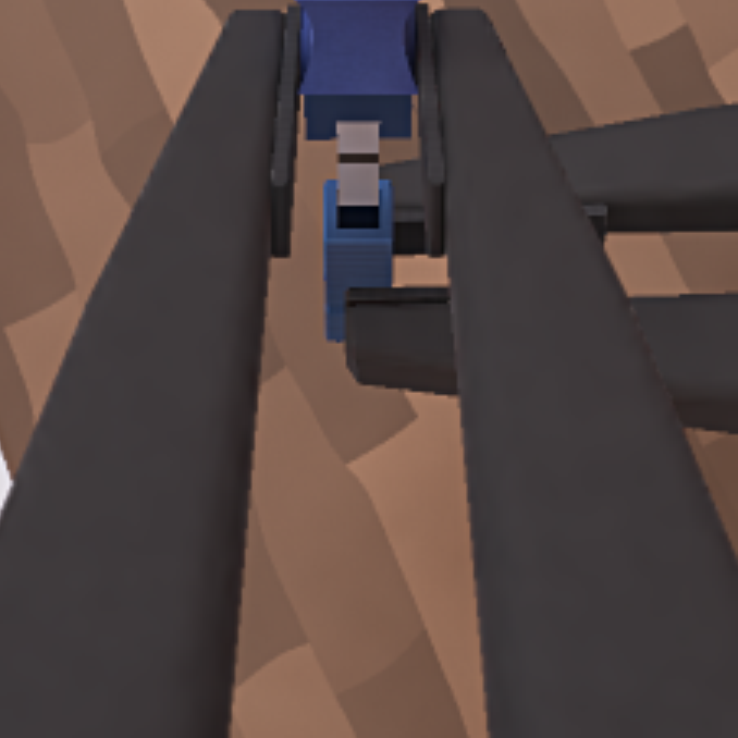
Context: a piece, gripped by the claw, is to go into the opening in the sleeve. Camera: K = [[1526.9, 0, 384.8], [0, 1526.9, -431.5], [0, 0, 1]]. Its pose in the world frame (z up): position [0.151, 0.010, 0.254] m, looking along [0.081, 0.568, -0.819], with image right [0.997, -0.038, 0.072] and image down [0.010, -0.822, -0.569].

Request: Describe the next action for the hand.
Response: It's lined up and straight, so slide it straight in.
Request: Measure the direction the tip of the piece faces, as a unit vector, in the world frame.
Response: [0.05, -0.34, -0.94]
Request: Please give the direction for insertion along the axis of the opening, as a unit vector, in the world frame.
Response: [0.05, -0.34, -0.94]
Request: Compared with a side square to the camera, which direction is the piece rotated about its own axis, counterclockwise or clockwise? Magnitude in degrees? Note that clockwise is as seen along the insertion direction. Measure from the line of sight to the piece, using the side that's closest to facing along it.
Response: 0°
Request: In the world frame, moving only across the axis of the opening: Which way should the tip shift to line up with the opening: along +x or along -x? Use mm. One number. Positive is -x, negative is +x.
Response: 0.0
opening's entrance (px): (358, 209)
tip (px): (358, 187)
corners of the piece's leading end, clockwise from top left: (338, 169), (378, 169), (378, 206), (338, 206)
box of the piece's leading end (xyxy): [338, 169, 378, 206]
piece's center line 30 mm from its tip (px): (358, 20)
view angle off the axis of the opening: 32°
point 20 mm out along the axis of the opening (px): (358, 104)
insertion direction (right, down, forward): [-0.01, 0.81, 0.58]
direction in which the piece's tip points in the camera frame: [-0.01, 0.81, 0.58]
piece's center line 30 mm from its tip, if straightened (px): (358, 20)
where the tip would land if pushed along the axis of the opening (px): (358, 209)
